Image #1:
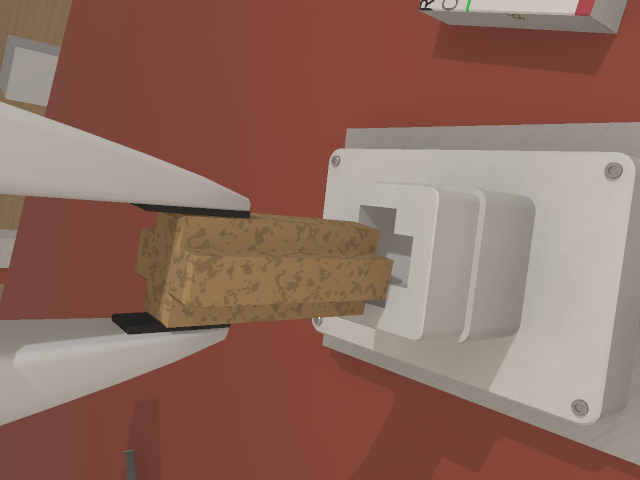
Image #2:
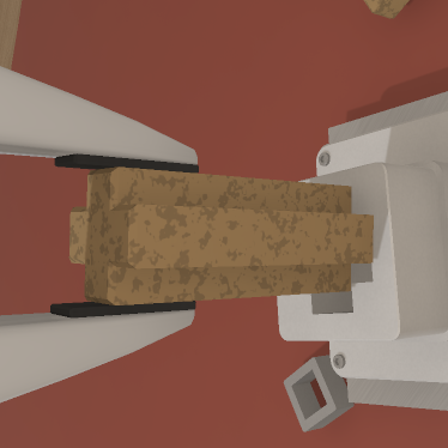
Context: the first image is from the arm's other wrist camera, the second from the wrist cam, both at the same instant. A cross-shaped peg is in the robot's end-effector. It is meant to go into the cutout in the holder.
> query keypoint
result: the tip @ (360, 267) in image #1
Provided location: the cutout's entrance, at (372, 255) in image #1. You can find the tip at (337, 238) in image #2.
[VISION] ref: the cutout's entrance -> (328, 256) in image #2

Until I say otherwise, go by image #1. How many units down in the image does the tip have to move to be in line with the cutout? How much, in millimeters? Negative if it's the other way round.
-3.7

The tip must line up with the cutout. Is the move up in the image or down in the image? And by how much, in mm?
3.7 mm up

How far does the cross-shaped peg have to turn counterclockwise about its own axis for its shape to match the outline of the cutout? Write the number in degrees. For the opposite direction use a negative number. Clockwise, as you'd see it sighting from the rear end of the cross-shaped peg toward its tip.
7

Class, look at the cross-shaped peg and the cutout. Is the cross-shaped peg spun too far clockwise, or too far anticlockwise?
clockwise

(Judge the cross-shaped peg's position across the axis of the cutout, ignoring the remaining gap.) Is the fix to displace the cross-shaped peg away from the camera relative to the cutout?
No

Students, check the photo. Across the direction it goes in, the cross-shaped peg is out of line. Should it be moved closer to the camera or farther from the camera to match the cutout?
Closer
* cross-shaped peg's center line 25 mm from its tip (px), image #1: (296, 266)
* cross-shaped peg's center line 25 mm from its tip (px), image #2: (260, 237)
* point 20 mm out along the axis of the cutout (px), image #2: (267, 257)
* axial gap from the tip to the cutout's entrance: 0.2 mm
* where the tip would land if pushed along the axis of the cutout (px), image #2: (337, 238)
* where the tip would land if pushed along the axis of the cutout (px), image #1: (361, 267)

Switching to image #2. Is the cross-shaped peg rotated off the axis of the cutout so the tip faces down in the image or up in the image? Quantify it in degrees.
0°

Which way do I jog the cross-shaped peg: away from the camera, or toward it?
away

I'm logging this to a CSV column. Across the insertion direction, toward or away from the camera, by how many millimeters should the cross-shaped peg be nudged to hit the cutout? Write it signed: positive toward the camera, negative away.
-3.4
